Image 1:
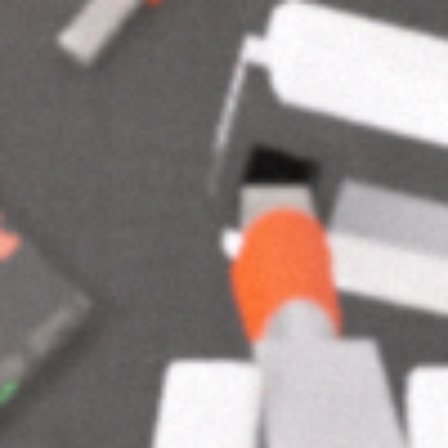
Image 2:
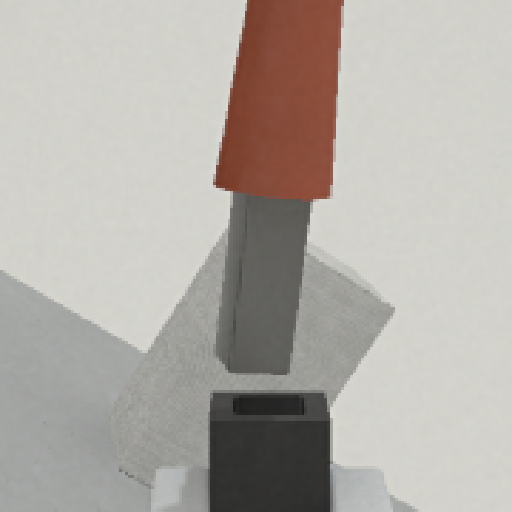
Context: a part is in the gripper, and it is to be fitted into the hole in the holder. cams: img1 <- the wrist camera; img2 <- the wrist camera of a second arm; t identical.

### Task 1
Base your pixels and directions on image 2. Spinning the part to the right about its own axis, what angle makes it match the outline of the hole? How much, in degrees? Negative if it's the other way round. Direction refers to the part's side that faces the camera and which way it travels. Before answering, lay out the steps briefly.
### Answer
Across its tip, its midline runs from (220, 363) to (281, 366)
Matched to the hole, that would run from (219, 361) to (282, 368)
So it's rolled about 15° to the right
=> -15

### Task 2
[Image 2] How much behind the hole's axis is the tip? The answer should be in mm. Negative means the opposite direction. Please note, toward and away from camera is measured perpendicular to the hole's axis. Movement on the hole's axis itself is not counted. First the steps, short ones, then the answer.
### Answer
Image 2: tip at (251, 365), hole at (269, 405)
Image 1: tip at (274, 219), hole at (278, 186)
Let g be the gap along the axis, d the offset away from image 2's camera, and s the offset to the right in image 2
s ≈ -1.7 mm
In image 2 it looks 3.8 mm out along the axis: 0.97 g + 0.26 d = 3.8
In image 1 it looks -0.1 mm across the axis (right is positive): -0.98 d + 0.19 s = -0.1
Solving: g = 4.0 mm, d = -0.2 mm
=> -0.2

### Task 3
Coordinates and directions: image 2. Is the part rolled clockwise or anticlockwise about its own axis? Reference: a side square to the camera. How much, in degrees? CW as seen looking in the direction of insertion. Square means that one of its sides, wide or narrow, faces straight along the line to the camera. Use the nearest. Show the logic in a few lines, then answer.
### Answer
Across its tip, its midline runs from (220, 363) to (281, 366)
Square to the camera, that would run from (219, 361) to (282, 368)
So it's rolled about 17° anticlockwise
=> 17 deg anticlockwise

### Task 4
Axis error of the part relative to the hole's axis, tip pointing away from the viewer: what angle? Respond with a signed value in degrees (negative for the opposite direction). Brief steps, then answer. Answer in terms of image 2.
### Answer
If it were straight, the part would be seen about 77° from end-on
It's seen about 74° from end-on
Its rear end leans 77 - 74 = 3° toward the viewer, so its tip points away from the viewer
=> 3

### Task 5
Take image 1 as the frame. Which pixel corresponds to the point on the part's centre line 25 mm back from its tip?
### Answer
(289, 301)

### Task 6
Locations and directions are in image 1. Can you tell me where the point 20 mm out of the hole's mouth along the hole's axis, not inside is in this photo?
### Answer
(270, 268)

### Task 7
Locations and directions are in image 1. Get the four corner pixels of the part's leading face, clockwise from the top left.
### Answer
(241, 187), (307, 187), (306, 251), (240, 251)

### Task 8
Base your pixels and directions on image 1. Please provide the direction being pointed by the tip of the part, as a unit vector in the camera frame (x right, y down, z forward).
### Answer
[-0.06, -0.31, 0.95]

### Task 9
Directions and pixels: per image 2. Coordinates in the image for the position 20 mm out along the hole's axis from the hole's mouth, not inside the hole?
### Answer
(270, 195)

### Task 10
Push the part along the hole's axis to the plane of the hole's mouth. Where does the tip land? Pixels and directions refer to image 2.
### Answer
(251, 405)

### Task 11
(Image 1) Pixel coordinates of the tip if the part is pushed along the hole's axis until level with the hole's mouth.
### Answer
(275, 204)

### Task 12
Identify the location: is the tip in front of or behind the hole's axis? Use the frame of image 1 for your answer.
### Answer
behind

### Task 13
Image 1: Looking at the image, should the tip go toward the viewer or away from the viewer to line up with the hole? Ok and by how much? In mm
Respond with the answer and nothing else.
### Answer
1.7 mm toward
